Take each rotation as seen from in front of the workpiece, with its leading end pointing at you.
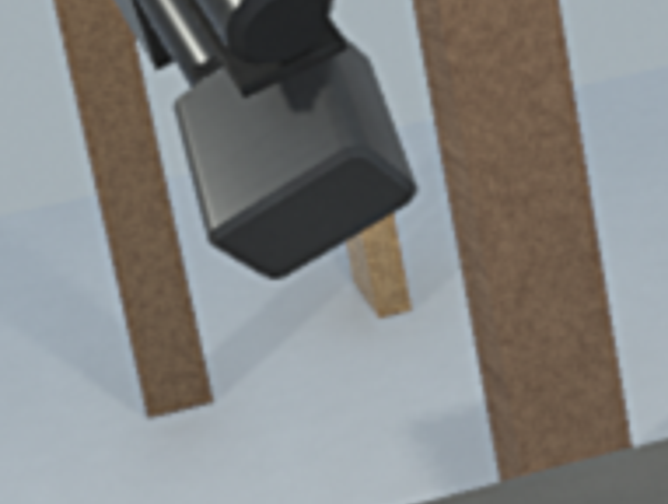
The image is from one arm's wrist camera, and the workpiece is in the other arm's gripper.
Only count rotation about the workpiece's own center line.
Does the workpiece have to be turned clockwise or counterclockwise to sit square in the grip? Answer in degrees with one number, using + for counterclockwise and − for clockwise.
-26
